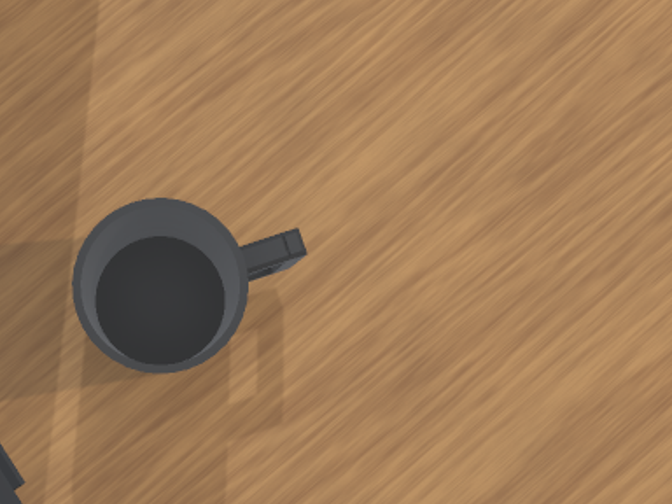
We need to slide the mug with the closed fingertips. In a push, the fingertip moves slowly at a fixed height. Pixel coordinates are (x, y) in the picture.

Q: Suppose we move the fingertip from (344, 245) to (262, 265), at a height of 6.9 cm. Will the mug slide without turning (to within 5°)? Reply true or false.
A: true
